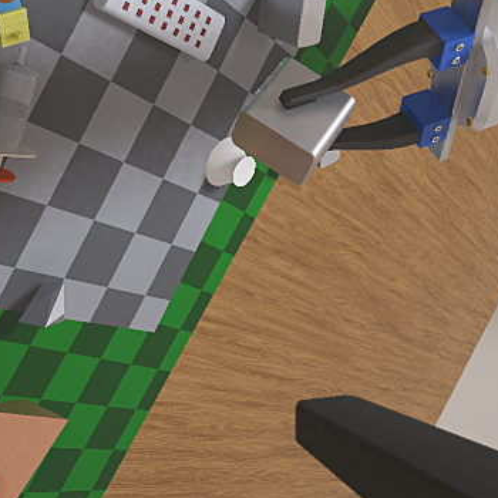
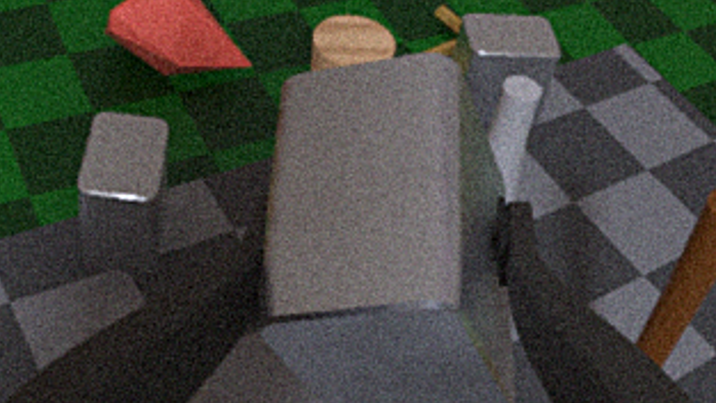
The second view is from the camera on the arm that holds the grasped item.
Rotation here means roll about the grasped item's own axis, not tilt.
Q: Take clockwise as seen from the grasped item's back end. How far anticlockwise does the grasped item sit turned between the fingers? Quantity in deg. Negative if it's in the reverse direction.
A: +14
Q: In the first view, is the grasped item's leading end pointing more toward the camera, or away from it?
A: Toward
